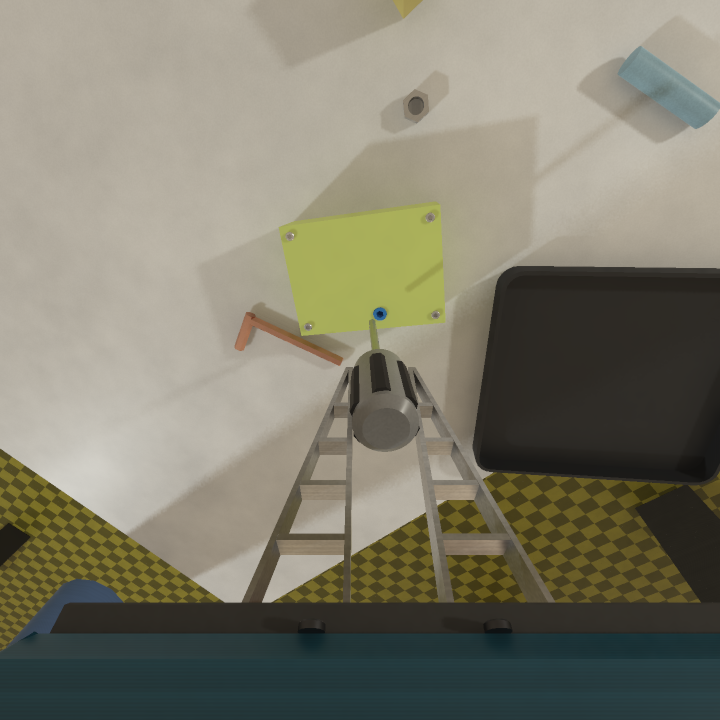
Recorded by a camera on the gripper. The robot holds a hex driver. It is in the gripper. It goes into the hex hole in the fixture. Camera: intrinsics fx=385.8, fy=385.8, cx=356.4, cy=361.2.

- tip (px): [372, 322]
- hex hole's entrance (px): [379, 314]
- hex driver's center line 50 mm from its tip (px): [376, 353]
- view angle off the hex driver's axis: 16 deg
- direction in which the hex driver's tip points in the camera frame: [0.00, -0.37, 0.93]
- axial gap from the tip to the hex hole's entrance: 11 mm
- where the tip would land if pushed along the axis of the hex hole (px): [373, 315]
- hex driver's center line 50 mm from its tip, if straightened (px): [363, 359]
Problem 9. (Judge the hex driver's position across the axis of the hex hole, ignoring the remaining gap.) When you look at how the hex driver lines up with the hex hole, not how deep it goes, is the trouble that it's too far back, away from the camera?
Yes
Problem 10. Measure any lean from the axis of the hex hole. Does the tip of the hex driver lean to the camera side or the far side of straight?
It leans to the far side, by 5°.
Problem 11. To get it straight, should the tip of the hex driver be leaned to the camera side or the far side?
Lean it 5° to the camera side.
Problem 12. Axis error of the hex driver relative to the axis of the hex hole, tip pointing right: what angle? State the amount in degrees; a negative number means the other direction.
-6
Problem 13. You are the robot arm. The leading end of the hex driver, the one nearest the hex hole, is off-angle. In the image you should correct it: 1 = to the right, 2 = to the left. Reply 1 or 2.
1
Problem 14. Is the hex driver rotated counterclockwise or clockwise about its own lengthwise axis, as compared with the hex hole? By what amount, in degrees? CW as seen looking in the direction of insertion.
Can't tell exactly from this view: probably between 29 deg clockwise and 8 deg counterclockwise. A closer look or another angle would help.
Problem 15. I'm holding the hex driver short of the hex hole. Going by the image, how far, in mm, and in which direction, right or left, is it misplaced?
3 mm, left
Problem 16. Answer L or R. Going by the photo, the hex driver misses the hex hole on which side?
L
